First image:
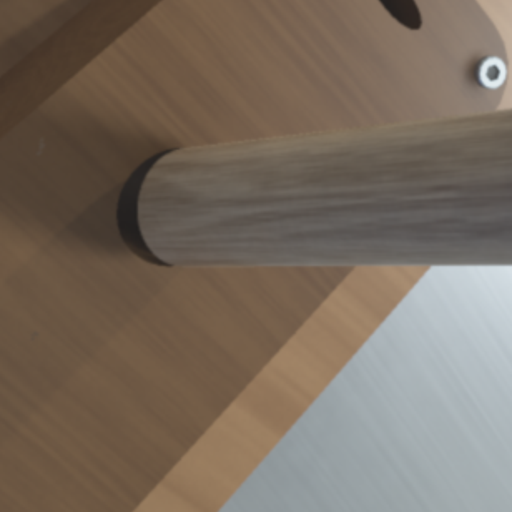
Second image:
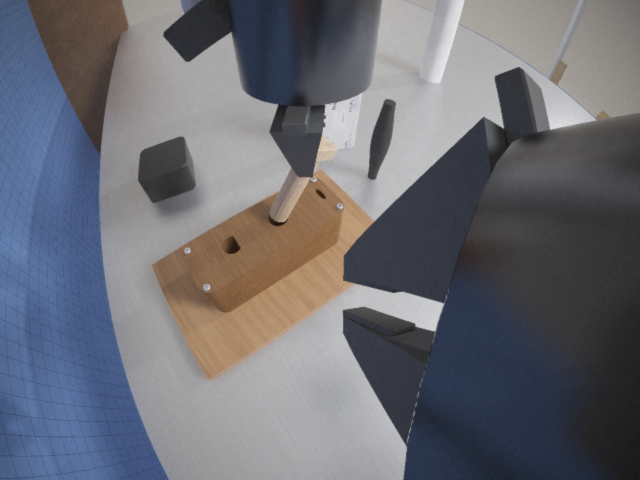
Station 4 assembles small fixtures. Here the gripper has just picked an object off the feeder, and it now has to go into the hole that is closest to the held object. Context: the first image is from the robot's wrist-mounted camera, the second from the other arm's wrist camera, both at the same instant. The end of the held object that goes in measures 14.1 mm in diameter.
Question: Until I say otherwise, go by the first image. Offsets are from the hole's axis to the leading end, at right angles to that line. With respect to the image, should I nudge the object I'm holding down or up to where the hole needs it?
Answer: down
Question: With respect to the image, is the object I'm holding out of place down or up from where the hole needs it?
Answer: up
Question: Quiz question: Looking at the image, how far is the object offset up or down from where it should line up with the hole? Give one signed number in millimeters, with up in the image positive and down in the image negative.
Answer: +1 mm
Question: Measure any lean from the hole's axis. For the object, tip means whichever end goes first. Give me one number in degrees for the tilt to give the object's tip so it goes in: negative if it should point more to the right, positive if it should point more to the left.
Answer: -23°
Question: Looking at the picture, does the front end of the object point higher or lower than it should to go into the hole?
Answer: lower
